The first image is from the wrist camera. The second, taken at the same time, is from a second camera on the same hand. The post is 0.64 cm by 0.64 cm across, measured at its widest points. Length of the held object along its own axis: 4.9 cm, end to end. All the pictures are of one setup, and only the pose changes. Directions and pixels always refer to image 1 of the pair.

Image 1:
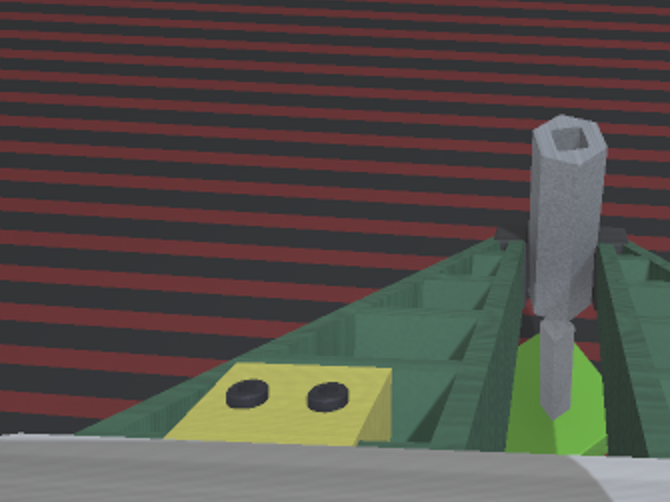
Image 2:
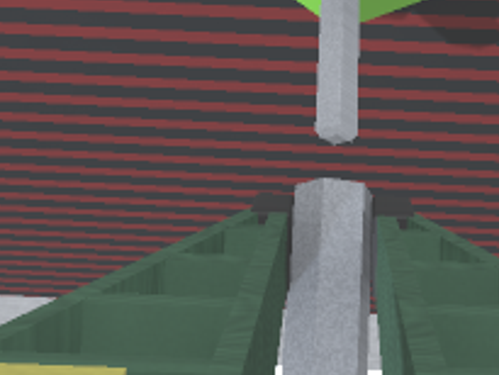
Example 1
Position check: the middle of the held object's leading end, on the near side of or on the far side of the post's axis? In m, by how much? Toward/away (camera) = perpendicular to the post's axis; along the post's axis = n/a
0.000 m
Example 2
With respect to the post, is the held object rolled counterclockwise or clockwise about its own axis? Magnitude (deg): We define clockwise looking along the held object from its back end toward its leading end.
clockwise, 23 deg
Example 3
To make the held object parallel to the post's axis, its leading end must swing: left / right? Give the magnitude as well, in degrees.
right, 1 deg
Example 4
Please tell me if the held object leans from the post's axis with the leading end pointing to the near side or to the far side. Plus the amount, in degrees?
near side, 4 deg

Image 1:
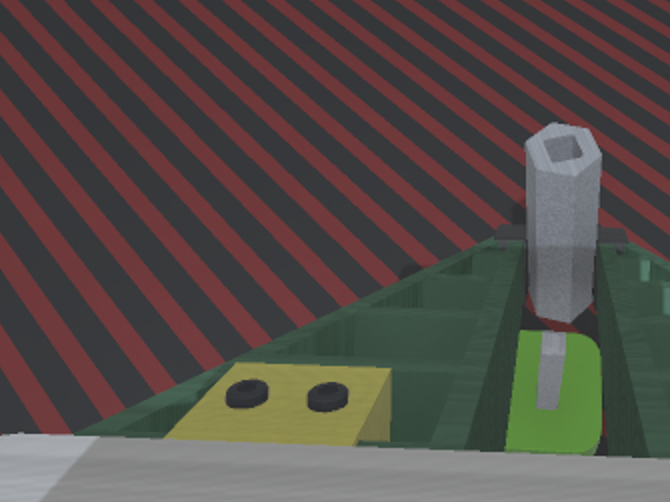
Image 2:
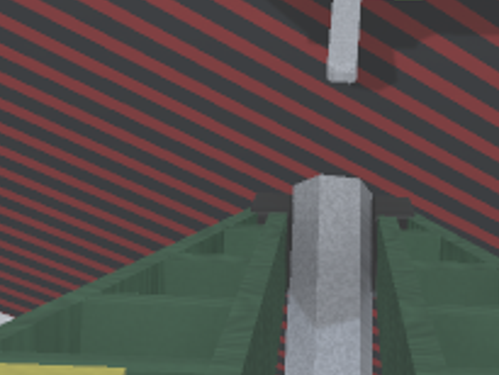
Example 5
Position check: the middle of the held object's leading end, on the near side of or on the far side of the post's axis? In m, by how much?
near side, 0.001 m
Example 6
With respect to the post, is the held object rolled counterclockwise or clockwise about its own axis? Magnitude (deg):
counterclockwise, 18 deg
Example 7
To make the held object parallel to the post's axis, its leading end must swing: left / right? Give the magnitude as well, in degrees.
left, 3 deg
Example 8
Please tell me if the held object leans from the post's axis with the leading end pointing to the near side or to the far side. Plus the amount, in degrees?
near side, 8 deg

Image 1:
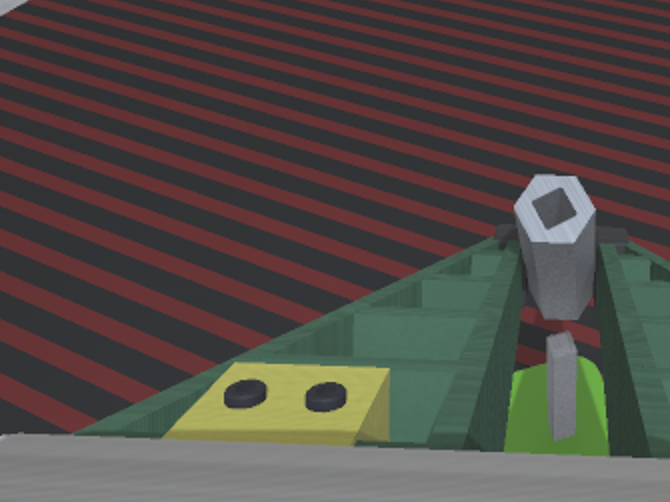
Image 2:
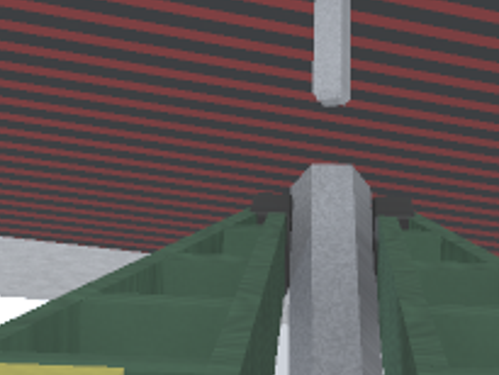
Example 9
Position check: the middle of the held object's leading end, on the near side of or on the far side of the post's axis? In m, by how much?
far side, 0.002 m
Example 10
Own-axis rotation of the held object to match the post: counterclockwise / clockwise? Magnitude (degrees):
clockwise, 9 deg
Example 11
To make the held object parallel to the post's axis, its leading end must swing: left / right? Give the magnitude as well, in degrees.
left, 2 deg
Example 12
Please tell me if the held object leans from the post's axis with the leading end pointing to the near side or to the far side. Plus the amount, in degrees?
far side, 20 deg

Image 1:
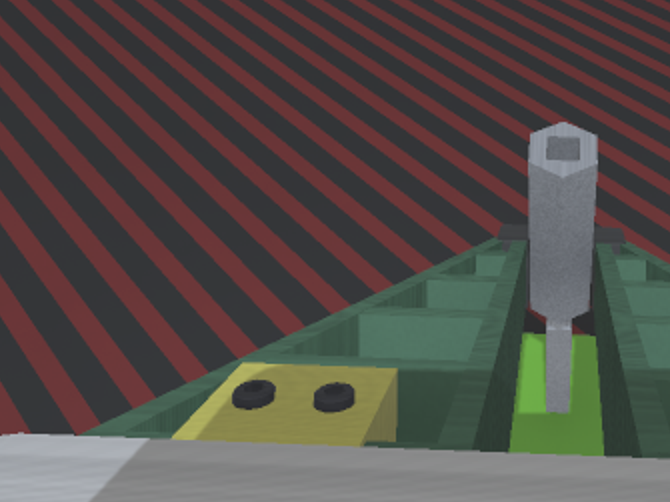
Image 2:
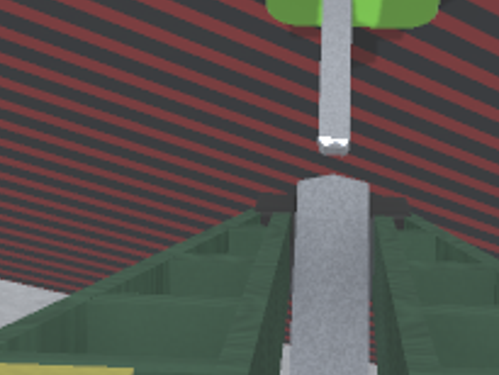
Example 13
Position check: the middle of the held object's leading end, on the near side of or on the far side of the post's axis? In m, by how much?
0.000 m
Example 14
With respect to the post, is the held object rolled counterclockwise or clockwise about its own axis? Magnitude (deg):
0 deg
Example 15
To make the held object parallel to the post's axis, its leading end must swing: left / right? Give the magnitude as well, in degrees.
0 deg
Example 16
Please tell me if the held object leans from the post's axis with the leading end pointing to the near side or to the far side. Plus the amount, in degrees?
0 deg

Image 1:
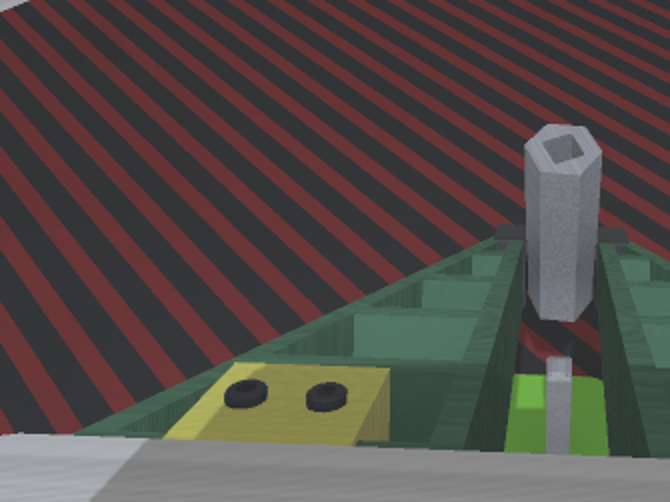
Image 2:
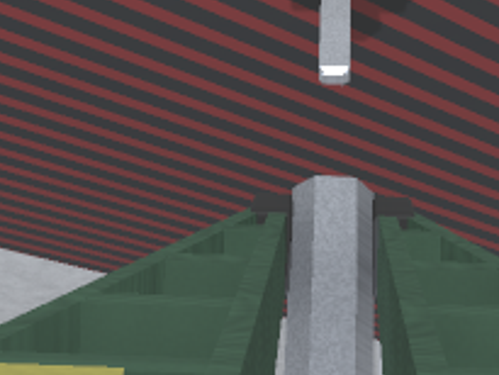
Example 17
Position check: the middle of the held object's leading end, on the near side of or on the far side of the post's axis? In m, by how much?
far side, 0.005 m
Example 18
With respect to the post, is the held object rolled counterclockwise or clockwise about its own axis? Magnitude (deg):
counterclockwise, 25 deg
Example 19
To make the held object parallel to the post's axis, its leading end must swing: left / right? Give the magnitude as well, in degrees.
0 deg
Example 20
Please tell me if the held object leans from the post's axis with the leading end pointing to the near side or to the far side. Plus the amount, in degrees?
0 deg

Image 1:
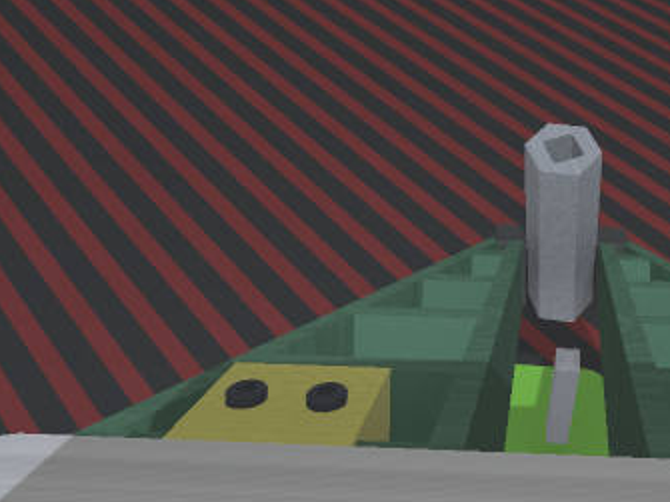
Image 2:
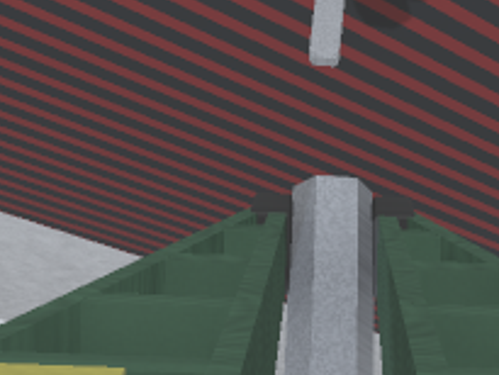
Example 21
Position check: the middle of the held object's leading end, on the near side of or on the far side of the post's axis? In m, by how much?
near side, 0.002 m
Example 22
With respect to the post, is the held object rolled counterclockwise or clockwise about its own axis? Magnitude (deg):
counterclockwise, 23 deg
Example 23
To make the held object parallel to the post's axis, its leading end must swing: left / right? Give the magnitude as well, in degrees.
left, 4 deg
